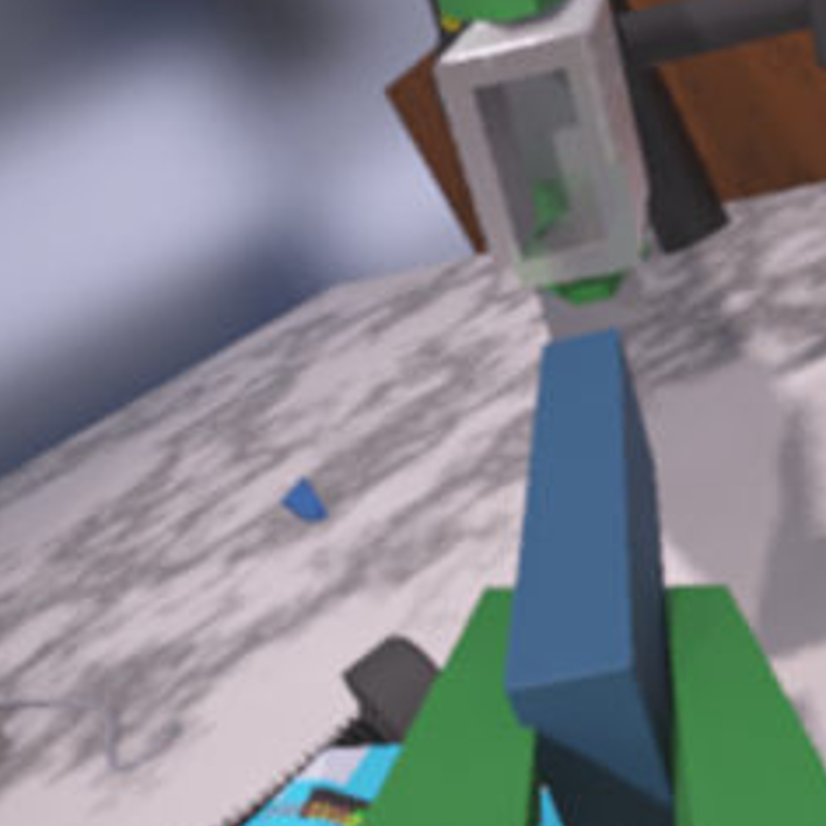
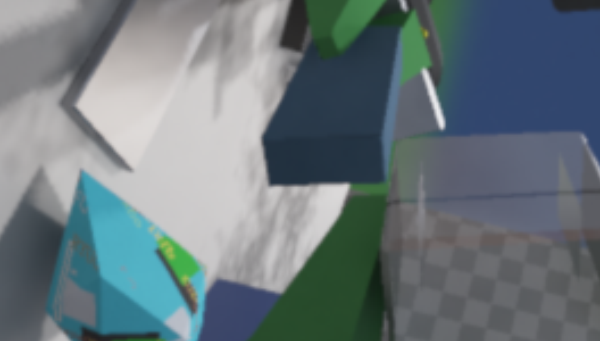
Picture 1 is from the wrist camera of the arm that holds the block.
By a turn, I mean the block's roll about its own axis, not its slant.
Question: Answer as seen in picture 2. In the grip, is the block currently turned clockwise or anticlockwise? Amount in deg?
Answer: Clockwise, 14 degrees
